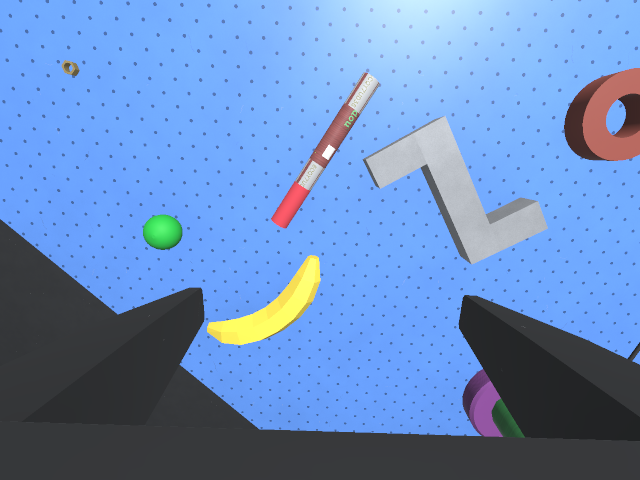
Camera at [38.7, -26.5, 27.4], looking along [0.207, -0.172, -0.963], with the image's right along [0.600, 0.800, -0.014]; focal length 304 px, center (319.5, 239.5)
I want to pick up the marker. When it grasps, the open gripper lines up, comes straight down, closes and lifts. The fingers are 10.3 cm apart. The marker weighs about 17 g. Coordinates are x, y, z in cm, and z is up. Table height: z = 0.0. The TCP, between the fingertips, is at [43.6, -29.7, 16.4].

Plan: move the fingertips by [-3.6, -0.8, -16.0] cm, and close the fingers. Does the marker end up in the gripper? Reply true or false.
true
